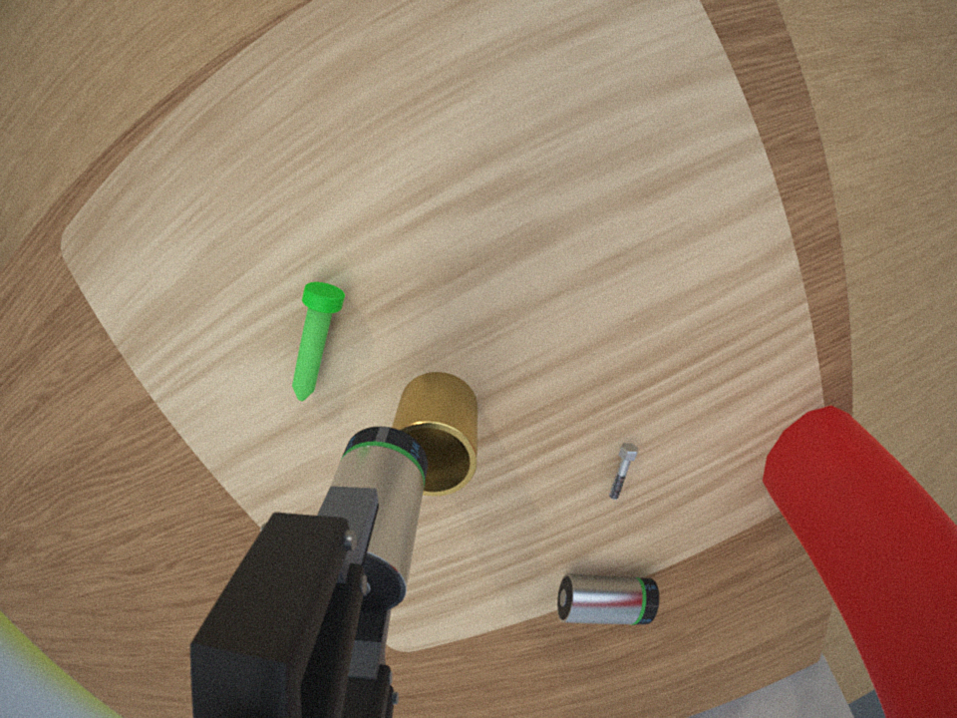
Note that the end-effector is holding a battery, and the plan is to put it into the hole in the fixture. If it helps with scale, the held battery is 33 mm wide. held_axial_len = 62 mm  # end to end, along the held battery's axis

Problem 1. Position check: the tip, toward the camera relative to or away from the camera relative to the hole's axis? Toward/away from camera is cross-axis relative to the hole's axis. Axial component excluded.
toward

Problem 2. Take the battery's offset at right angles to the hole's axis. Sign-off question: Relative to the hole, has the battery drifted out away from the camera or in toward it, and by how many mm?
In toward the camera, 6 mm

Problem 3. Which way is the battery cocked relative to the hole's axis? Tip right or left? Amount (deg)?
right, 0.6 degrees

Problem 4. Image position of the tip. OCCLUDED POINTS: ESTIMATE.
x=386, y=460

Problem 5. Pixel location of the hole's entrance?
x=430, y=461

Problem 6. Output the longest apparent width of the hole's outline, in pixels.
80 px

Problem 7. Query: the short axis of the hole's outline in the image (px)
63 px

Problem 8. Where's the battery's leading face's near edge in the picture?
x=392, y=426

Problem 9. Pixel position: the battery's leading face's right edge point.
x=426, y=469

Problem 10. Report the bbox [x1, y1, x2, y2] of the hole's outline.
[391, 428, 470, 492]

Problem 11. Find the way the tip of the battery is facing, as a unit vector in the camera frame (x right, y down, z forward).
[0.01, -0.44, 0.90]

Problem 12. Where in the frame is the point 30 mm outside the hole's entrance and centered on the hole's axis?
x=423, y=508

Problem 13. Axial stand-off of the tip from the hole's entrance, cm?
1.3 cm

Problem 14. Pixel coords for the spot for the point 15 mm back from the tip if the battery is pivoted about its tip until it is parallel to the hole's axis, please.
x=379, y=484

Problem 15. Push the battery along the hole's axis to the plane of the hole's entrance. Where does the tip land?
x=391, y=441
